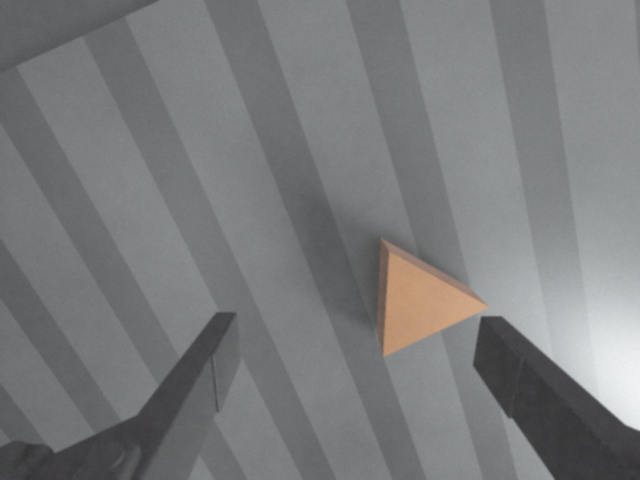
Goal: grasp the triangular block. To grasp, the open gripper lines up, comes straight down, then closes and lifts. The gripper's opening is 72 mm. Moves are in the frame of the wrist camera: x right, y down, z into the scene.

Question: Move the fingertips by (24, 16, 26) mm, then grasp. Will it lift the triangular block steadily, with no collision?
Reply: No

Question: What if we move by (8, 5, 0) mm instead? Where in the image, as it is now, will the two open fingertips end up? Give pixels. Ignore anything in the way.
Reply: (266, 353) and (503, 357)

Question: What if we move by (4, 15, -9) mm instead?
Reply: (244, 400) and (504, 405)

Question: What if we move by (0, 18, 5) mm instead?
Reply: (243, 387) and (468, 392)
